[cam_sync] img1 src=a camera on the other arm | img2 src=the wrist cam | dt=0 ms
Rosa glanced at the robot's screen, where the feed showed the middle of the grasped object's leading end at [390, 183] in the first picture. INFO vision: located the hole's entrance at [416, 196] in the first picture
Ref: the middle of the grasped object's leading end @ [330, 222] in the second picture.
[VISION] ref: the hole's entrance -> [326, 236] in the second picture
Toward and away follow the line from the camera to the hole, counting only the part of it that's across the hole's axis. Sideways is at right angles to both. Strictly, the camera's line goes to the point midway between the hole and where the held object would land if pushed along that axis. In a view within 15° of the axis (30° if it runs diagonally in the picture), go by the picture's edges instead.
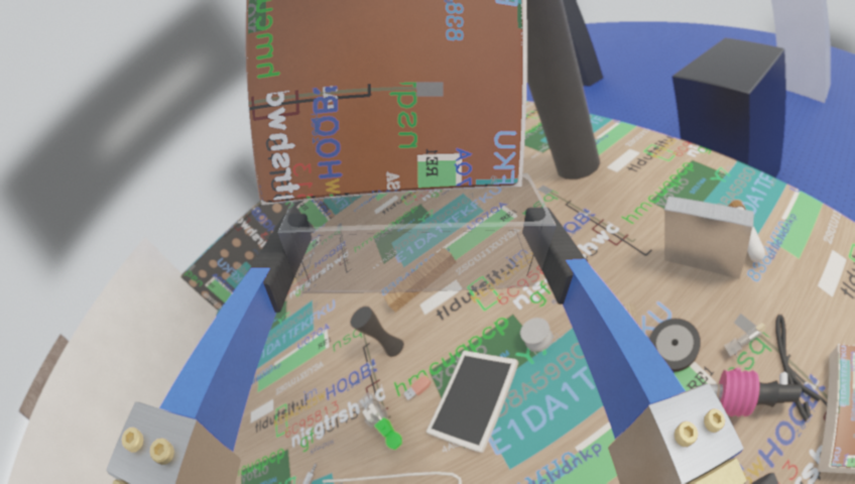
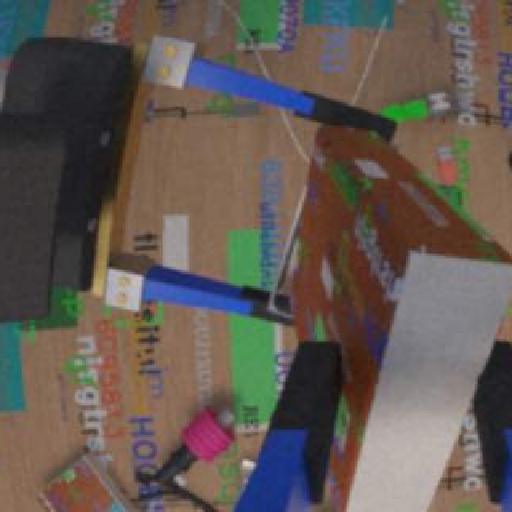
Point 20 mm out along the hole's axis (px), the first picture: [414, 133]
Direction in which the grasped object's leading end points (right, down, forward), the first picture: [0.01, 0.91, 0.41]
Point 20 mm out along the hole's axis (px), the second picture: [318, 253]
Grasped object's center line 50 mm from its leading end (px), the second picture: [358, 285]
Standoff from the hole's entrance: 4.9 mm
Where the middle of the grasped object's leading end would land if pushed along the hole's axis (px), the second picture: [332, 218]
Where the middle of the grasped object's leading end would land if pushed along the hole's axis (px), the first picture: [391, 197]
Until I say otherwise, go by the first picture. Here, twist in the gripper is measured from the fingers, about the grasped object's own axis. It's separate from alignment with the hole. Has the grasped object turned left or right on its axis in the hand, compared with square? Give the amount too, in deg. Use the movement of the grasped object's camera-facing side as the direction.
Left, 14 deg
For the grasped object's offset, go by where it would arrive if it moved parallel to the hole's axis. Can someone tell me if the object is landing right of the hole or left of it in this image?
It's landing left of it.
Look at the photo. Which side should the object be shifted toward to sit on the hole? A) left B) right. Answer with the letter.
B
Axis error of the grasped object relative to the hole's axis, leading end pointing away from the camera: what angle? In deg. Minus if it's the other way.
-18
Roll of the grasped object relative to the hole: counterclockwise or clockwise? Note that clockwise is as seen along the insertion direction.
Counterclockwise
